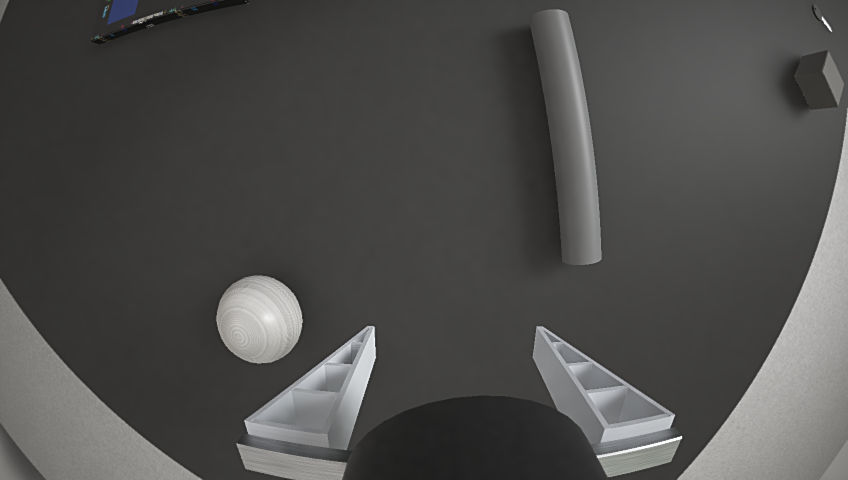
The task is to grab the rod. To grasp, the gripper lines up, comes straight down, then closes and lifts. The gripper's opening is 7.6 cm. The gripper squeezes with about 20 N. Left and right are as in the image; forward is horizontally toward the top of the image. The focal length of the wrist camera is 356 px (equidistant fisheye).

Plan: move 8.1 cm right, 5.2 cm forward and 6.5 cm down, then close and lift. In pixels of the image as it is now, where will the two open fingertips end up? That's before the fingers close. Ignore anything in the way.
(521, 217) and (626, 220)

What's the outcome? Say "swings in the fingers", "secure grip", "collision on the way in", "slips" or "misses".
secure grip

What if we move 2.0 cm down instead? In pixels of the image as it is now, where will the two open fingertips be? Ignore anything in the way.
(381, 325) and (525, 326)

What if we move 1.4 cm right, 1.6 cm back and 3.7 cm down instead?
(410, 339) and (538, 338)

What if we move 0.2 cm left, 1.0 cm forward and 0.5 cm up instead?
(368, 327) and (536, 328)

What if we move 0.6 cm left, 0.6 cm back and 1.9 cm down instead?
(369, 336) and (513, 337)
